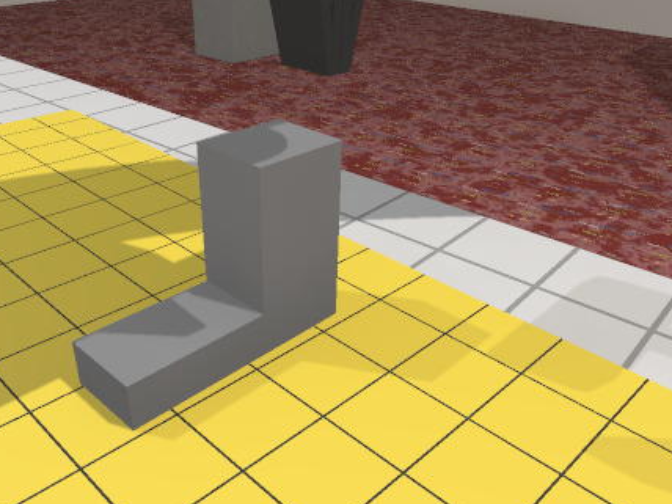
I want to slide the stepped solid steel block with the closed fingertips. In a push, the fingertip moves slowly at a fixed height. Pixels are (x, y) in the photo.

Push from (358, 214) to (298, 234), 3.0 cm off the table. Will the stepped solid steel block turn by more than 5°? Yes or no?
No
